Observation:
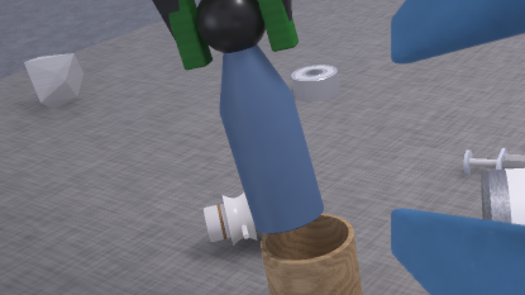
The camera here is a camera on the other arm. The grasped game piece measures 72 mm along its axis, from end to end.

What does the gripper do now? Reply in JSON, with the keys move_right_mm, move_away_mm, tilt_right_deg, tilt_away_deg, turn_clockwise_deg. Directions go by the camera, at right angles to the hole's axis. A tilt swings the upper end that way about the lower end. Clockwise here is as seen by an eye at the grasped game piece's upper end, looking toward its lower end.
{"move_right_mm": 4.2, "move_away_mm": 2.6, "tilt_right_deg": 6, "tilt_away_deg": -8, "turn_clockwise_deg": 0}
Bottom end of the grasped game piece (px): (290, 217)
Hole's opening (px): (307, 236)
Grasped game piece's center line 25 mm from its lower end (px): (267, 142)
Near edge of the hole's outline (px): (311, 258)
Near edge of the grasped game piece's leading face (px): (291, 230)
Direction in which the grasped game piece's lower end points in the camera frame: [0.21, 0.92, 0.32]
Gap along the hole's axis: 9.2 mm
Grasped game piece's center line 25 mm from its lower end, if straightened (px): (277, 144)
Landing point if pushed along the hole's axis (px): (294, 243)
